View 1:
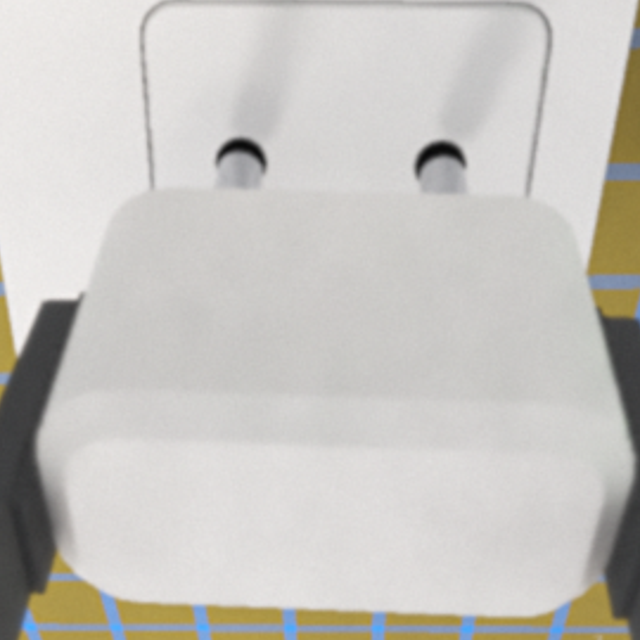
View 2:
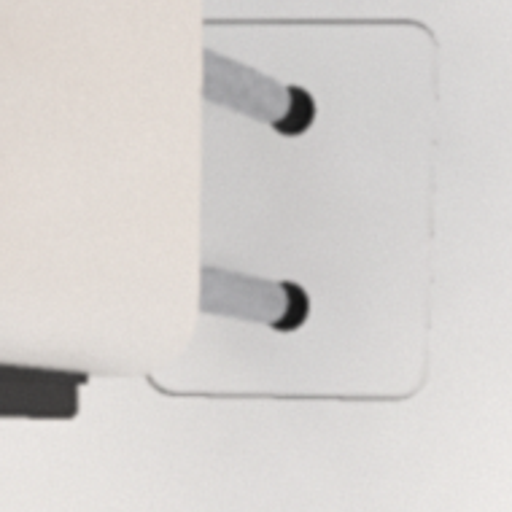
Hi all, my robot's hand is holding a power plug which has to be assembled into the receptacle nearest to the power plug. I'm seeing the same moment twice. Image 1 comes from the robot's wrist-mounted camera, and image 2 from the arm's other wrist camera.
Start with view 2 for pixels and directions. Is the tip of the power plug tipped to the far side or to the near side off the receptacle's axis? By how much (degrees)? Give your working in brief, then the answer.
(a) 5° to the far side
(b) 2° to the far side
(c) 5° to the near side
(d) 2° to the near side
If it were straight, the power plug would be seen about 42° from end-on
It's seen about 37° from end-on
Its rear end leans 42 - 37 = 5° to the near side, so its tip points to the far side
So: a
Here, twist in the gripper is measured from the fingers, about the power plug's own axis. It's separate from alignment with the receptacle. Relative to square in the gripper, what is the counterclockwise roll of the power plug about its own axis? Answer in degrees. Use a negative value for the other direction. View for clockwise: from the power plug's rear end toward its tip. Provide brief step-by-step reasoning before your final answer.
Across its tip, its midline runs from (267, 324) to (270, 79)
Square in the fingers, that would run from (267, 324) to (270, 79)
So it's rolled about 0°
So: 0
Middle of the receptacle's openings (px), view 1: (340, 164)
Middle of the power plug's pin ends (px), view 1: (340, 174)
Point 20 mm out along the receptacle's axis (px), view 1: (342, 259)
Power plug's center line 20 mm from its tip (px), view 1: (337, 293)
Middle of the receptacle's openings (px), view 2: (288, 208)
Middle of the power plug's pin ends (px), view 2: (268, 202)
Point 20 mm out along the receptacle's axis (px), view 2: (93, 147)
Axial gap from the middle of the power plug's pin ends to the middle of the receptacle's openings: 2.4 mm
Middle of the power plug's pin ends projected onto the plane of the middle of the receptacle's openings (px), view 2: (288, 208)
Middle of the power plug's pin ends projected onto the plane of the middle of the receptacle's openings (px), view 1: (340, 164)
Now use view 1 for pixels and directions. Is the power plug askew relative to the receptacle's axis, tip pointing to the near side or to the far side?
Near side
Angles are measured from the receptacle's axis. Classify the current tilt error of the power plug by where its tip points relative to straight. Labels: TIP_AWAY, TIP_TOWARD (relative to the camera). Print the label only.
TIP_TOWARD
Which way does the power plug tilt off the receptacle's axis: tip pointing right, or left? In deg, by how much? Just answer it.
1° right
